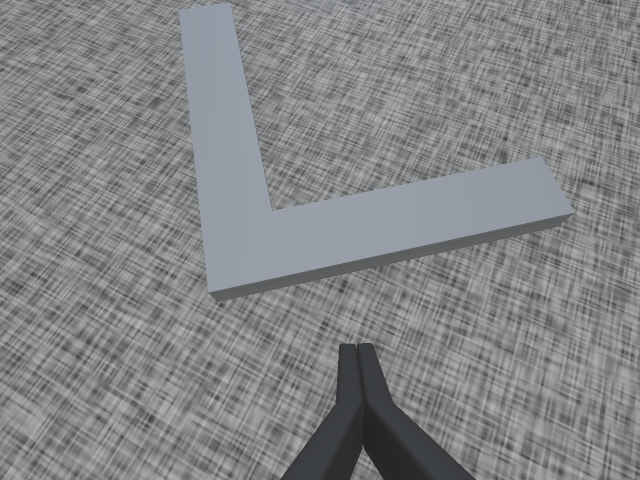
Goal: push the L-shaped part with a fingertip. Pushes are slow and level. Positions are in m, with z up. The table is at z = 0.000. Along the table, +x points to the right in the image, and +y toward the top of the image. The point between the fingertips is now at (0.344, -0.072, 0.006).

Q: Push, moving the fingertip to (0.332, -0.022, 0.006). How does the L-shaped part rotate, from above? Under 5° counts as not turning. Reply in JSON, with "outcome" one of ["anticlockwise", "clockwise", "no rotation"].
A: {"outcome": "no rotation"}

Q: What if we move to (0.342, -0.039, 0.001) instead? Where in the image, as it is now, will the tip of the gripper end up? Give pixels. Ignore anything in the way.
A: (344, 271)
